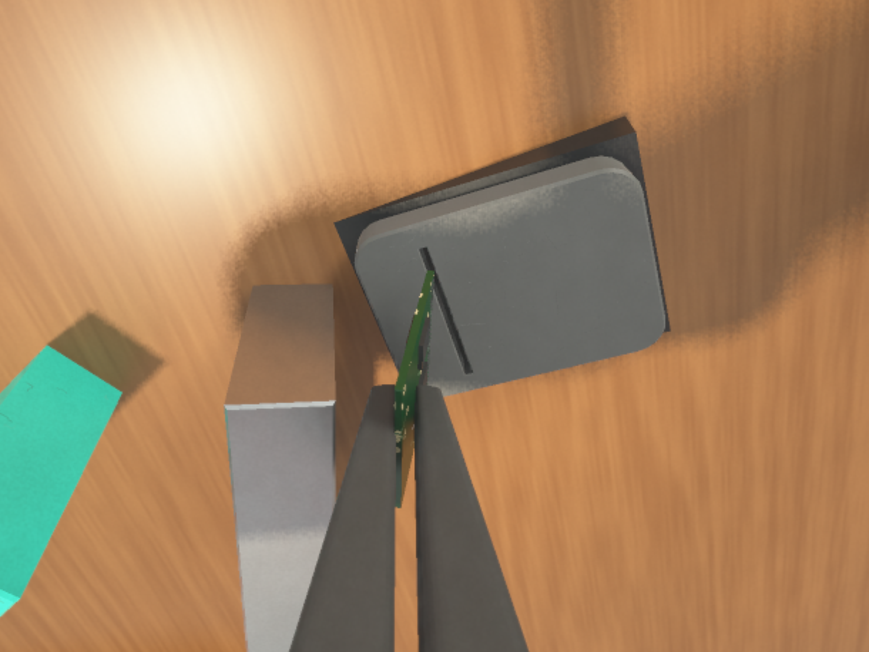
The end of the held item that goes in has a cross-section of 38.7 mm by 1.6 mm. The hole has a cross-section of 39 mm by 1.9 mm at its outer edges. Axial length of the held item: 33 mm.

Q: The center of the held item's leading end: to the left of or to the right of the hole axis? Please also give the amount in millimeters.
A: left, 4.9 mm

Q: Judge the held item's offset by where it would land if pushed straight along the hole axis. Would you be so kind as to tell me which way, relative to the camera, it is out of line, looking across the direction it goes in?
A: Away from the camera

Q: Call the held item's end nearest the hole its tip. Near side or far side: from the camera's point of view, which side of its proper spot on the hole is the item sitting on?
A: Far side

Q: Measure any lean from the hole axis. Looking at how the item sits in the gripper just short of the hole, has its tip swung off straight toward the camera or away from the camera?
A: Its tip has swung 8.6° toward the camera.

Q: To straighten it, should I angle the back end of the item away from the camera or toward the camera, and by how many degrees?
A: Toward the camera, 8.6 degrees

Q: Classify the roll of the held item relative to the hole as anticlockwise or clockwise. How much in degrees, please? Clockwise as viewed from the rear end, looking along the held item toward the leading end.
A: clockwise, 20.5°

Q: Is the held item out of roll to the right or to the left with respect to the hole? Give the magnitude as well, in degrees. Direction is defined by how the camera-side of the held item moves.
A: right, 20.5°

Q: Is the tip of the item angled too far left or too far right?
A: Too far right
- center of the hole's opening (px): (447, 315)
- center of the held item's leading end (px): (427, 331)
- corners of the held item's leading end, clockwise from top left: (427, 269), (434, 270), (428, 384), (422, 383)
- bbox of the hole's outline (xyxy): [418, 247, 472, 375]
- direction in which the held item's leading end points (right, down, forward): [0.22, -0.56, 0.80]
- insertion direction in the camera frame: [0.04, -0.43, 0.90]
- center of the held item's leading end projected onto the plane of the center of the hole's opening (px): (427, 320)
